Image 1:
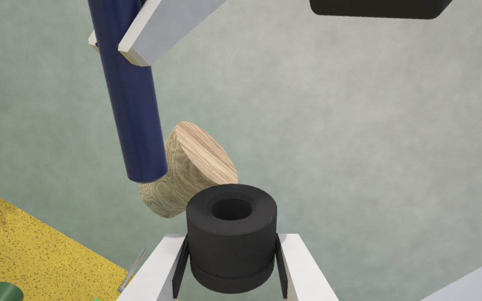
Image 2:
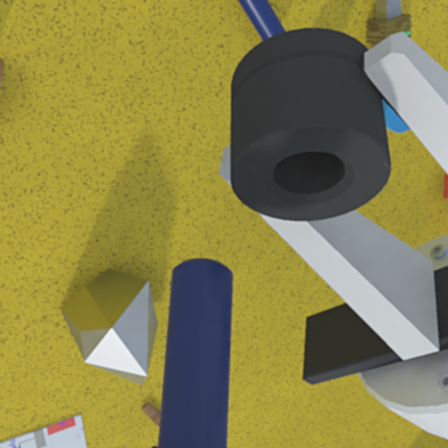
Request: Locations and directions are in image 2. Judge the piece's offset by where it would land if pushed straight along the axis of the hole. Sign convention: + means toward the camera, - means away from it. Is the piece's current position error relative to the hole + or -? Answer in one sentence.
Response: The error is -.

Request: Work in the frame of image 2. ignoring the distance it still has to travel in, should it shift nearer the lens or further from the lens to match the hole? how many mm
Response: nearer the lens, 17 mm

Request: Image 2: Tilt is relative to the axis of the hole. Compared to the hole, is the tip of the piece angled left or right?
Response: Right.

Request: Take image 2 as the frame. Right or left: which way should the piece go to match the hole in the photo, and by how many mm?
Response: Right, 21 mm

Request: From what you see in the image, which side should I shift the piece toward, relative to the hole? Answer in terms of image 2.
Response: The right

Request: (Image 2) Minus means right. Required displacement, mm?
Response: -21 mm

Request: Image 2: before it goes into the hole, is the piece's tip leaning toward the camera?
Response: yes

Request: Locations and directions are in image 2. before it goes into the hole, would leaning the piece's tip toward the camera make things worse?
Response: yes

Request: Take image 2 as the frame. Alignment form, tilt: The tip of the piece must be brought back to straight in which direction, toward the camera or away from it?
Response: The tip must be brought back 3° away from the camera.
